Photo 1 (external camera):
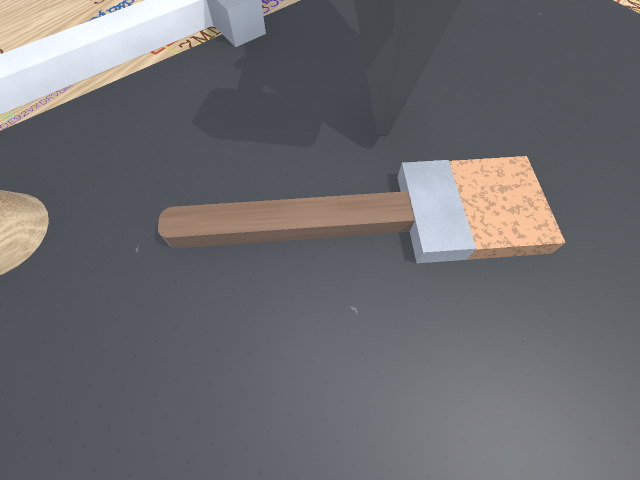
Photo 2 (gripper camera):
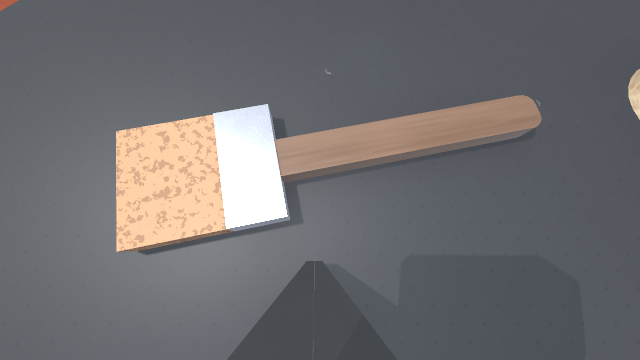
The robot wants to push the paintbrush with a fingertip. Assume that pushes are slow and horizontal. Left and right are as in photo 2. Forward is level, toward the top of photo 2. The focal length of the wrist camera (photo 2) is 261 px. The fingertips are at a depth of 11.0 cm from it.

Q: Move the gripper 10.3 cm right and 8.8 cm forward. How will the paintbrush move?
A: It slides, and turns counterclockwise by about 10° (seen from above).

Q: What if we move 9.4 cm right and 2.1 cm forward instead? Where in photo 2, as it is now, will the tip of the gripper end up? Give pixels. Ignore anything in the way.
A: (525, 227)
